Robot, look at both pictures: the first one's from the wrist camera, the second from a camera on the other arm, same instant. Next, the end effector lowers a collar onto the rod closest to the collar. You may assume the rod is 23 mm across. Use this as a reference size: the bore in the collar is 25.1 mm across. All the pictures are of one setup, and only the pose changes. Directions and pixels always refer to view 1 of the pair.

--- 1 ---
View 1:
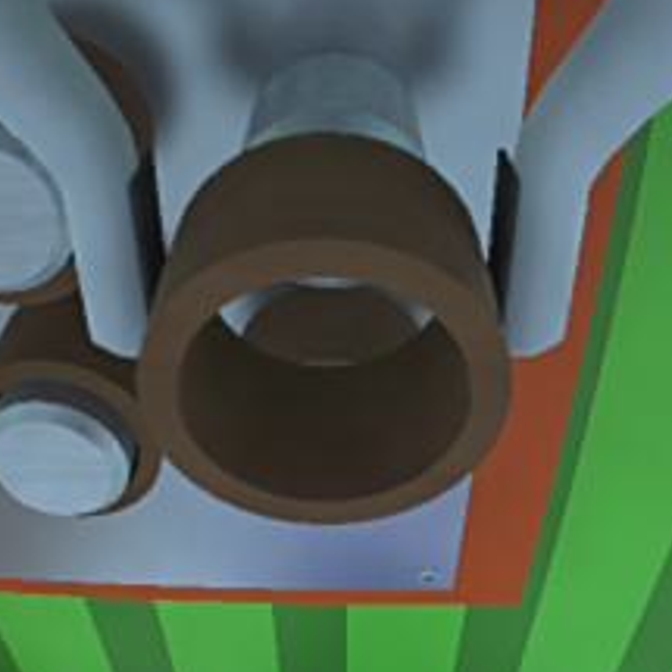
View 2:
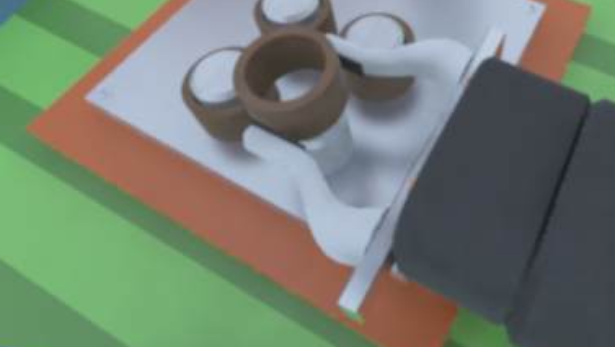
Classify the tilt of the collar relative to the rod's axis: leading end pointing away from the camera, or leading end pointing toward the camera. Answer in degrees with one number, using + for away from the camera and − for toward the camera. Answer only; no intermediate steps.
-2
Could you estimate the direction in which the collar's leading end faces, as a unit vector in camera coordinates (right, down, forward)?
[-0.01, -0.70, 0.72]
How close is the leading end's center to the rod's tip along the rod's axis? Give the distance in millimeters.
9.8 mm

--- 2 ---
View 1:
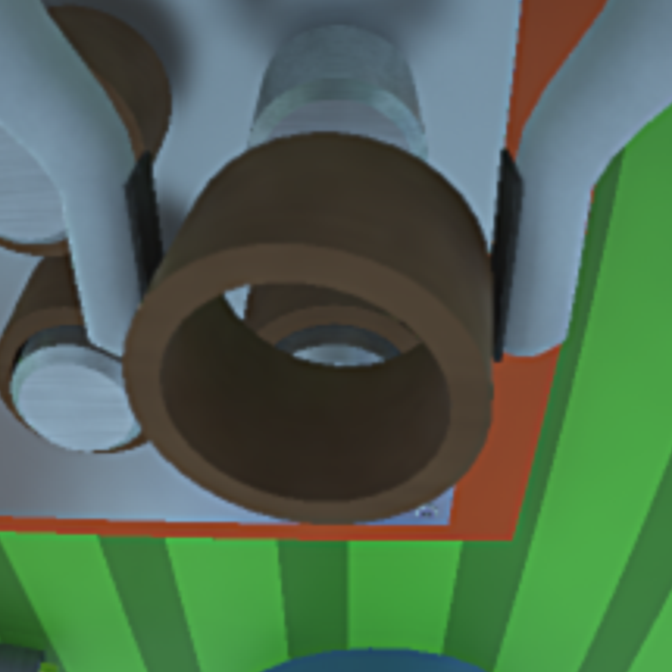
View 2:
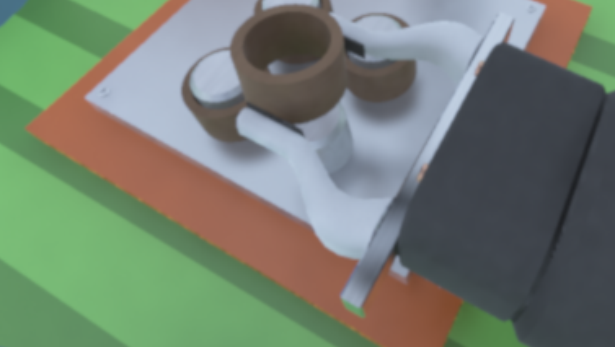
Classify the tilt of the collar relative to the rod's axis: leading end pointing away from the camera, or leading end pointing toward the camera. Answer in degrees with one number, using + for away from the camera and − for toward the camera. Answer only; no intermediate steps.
0
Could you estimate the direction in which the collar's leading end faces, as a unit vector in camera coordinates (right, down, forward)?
[0.12, -0.71, 0.70]
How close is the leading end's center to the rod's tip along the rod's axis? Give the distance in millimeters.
21.8 mm

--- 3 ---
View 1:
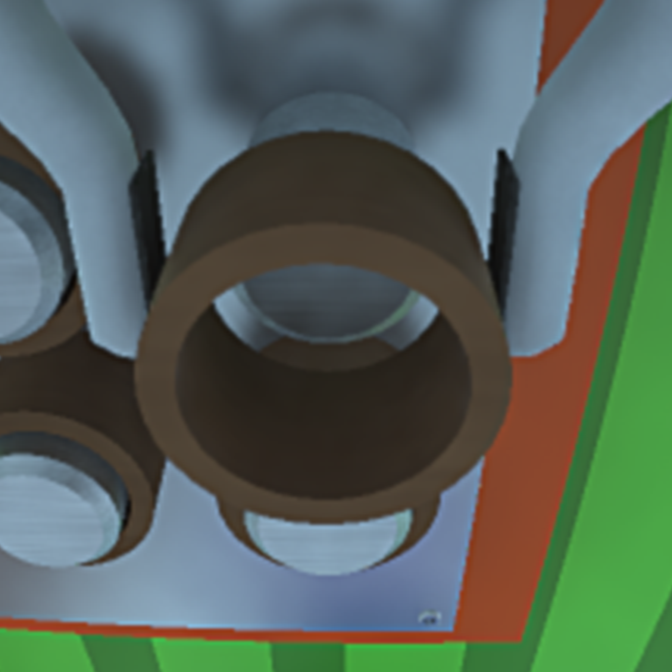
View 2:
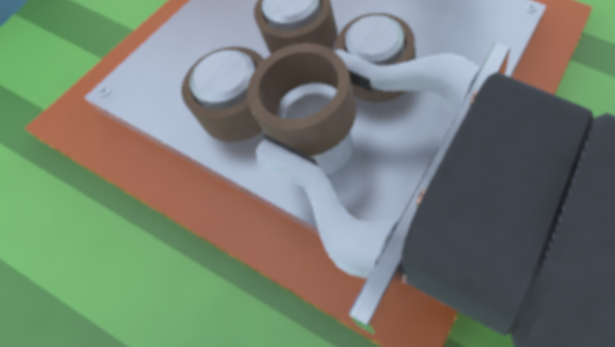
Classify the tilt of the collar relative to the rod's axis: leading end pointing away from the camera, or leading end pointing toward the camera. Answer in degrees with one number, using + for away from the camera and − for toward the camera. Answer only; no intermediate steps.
0
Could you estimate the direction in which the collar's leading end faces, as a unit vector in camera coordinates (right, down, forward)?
[0.00, -0.66, 0.75]
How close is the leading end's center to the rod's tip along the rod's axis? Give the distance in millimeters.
2.1 mm

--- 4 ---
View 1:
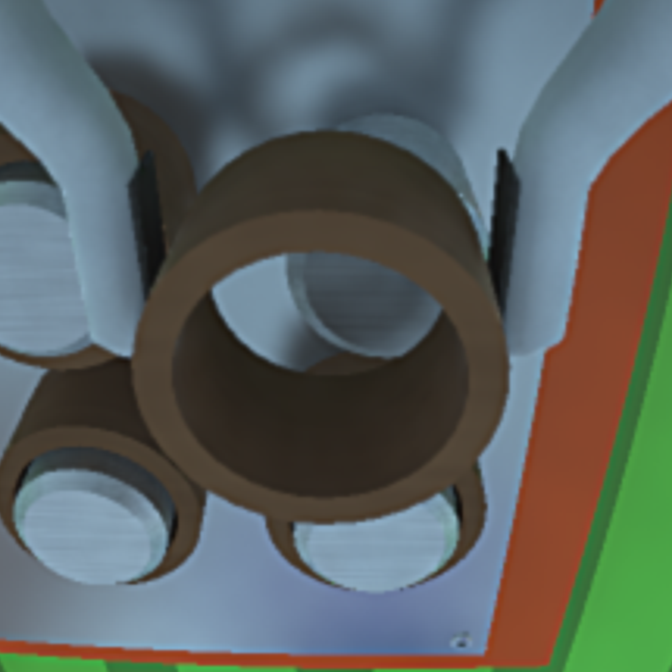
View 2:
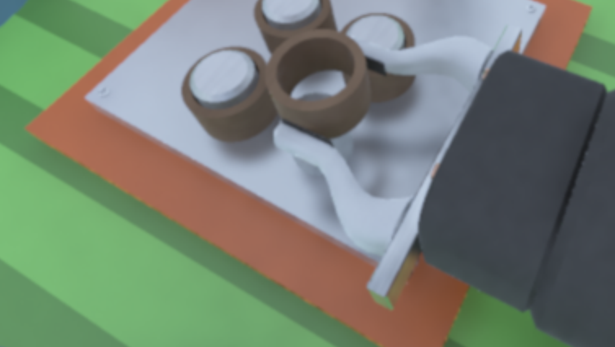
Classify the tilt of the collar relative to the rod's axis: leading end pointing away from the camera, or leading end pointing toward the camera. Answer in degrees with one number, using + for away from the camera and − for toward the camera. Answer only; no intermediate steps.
0
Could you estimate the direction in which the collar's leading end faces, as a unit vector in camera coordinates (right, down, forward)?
[0.02, -0.62, 0.78]
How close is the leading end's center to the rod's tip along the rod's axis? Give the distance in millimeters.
3.2 mm
